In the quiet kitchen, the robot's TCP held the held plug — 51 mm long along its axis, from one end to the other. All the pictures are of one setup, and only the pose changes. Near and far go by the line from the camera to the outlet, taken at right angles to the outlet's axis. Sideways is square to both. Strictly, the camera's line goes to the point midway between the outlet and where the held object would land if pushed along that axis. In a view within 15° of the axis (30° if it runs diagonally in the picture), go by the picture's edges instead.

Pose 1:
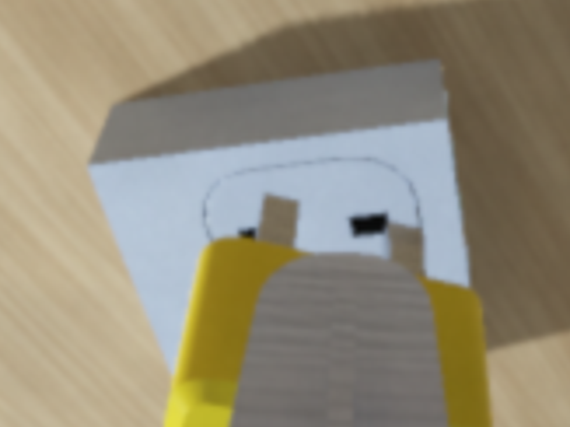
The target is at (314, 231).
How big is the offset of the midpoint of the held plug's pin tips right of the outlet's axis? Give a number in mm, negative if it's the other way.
5

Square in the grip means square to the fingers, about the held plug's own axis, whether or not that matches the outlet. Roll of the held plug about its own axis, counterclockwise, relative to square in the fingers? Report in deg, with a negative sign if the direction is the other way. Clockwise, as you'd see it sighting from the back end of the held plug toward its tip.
-13

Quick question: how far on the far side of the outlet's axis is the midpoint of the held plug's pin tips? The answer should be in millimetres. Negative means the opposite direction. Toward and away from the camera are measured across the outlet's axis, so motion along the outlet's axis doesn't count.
-16

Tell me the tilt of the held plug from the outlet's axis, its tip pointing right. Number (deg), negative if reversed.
0

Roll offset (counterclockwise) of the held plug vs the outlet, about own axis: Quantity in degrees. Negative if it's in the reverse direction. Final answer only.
-25
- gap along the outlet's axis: 15 mm

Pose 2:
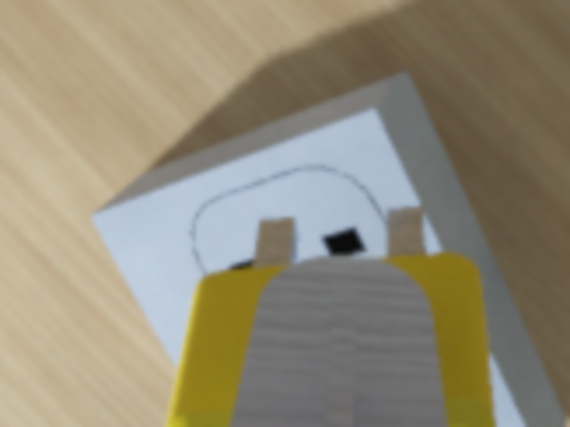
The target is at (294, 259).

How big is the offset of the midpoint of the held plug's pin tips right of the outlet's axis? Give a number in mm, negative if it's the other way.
3

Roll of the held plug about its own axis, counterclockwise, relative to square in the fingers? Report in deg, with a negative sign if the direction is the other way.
10

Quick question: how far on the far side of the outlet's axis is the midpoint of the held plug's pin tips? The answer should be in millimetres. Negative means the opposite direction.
-19

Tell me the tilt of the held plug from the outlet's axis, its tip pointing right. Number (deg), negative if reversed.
-20

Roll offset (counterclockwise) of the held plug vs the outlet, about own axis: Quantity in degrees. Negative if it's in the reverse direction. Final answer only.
-21
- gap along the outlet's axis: 8 mm

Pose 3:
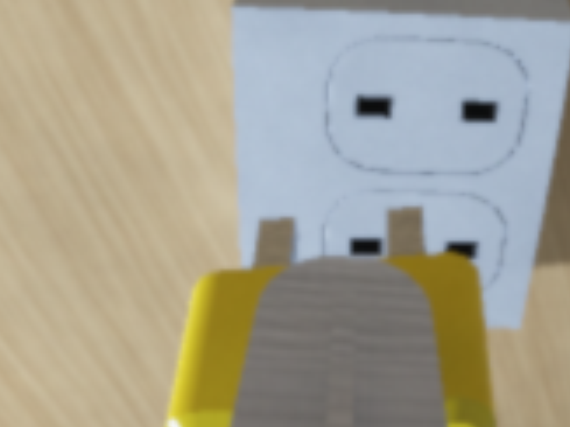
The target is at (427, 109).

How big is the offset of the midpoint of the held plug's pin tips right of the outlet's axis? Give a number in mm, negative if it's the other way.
-16

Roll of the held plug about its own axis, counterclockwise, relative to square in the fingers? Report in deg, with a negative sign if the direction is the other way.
9

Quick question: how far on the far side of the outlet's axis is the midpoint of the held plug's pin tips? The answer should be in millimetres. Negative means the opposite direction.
-3

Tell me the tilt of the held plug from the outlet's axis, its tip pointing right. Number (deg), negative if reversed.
0

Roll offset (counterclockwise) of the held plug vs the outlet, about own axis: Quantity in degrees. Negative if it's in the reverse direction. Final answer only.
9
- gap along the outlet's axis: 40 mm

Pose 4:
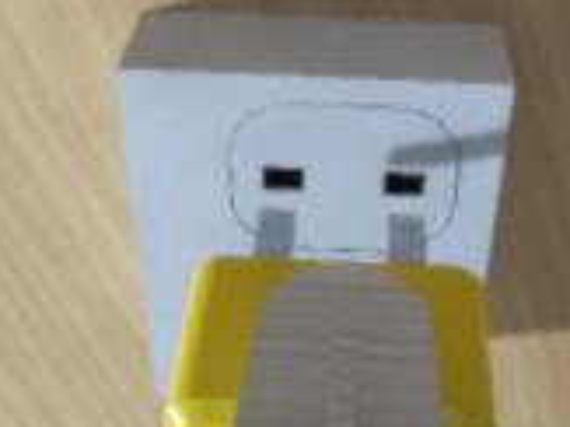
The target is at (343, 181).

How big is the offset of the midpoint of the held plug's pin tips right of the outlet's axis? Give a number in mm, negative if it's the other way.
0

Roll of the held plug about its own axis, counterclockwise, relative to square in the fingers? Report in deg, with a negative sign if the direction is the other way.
0

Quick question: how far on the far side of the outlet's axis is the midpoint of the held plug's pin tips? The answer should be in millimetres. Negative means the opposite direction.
0

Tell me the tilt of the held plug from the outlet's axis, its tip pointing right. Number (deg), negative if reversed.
0

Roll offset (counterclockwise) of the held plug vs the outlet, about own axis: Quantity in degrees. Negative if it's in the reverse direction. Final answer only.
0
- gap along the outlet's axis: 11 mm

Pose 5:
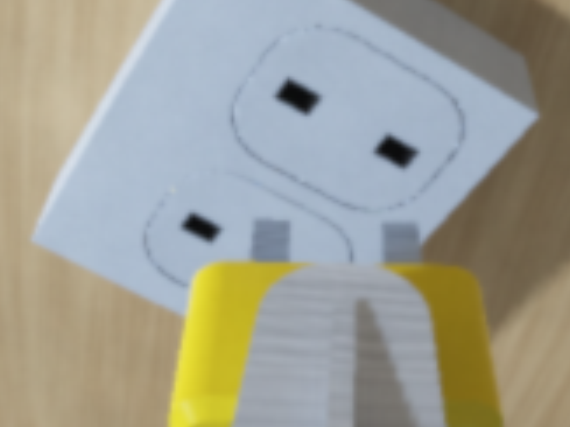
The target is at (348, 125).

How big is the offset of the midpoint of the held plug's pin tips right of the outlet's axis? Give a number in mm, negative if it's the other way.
-1

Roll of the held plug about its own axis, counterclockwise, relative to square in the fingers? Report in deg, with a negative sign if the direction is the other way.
0

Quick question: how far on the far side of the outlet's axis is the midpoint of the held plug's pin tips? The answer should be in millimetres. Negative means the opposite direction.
7

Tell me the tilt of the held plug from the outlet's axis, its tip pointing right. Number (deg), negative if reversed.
-2

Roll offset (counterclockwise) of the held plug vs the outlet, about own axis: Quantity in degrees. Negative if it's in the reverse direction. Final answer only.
31
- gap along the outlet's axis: 22 mm

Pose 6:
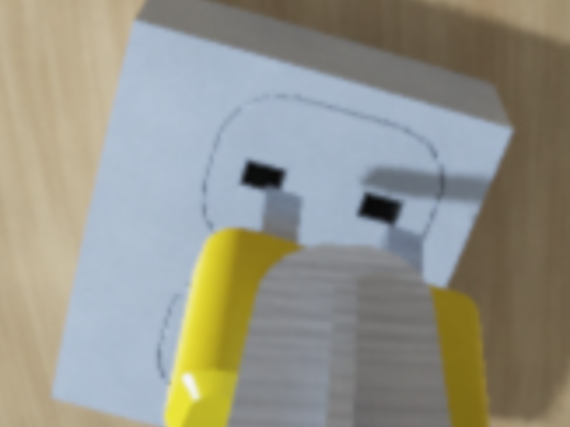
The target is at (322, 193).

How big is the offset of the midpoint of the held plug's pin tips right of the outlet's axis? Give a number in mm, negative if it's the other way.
3

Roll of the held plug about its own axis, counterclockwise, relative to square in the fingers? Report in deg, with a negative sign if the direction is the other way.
-19

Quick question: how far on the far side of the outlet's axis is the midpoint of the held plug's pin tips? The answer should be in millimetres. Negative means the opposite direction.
0

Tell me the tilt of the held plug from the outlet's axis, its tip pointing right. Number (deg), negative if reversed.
3

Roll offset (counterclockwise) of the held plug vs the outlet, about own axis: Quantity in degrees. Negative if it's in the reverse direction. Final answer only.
-3
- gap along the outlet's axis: 8 mm
